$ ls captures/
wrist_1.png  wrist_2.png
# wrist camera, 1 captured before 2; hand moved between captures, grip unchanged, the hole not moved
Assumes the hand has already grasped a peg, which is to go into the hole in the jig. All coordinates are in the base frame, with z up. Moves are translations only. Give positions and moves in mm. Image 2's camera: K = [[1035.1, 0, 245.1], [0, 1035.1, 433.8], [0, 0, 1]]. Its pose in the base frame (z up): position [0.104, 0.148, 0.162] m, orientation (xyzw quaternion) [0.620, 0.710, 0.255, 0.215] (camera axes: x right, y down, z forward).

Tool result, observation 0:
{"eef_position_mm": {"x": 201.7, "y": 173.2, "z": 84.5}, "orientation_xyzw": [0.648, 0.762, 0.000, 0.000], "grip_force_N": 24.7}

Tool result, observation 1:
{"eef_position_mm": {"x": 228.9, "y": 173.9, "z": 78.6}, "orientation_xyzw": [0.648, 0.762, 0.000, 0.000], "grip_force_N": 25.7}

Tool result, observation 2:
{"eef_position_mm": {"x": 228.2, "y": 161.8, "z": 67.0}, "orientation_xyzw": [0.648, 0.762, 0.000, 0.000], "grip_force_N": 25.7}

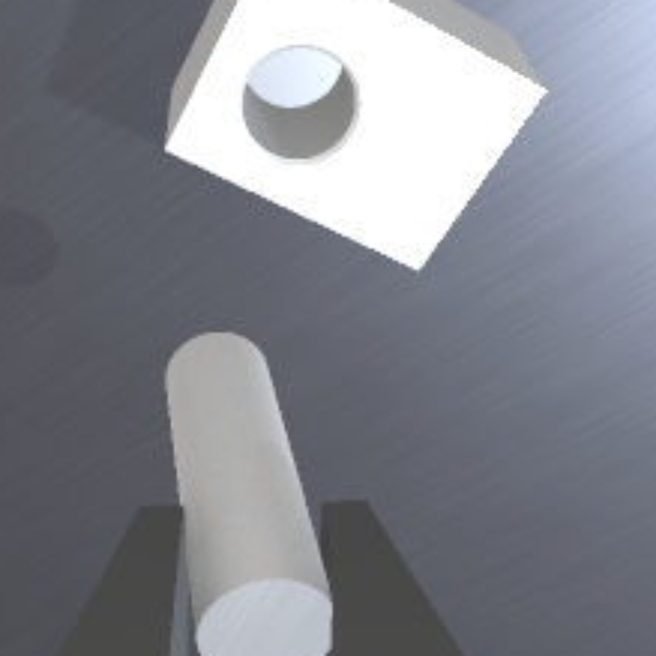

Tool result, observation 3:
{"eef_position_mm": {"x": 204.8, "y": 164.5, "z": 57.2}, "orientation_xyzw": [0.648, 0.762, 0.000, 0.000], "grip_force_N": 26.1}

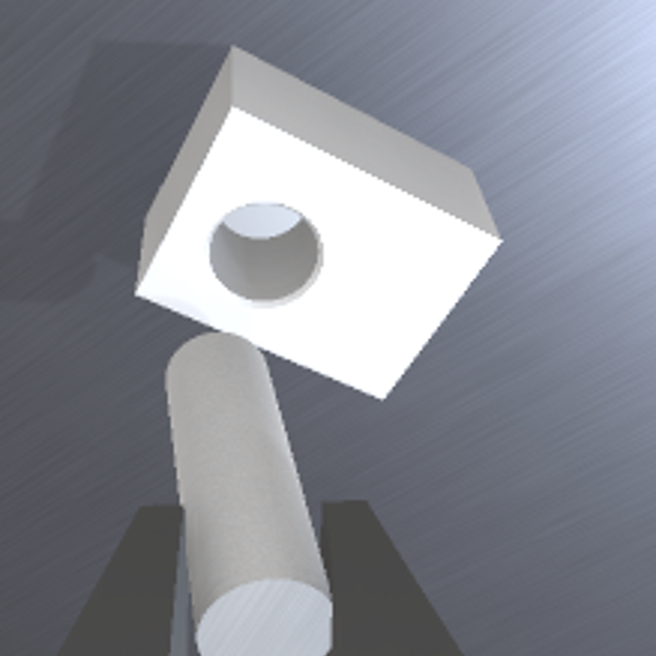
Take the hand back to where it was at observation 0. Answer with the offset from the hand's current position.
{"x": -3.1, "y": 8.7, "z": 27.3}
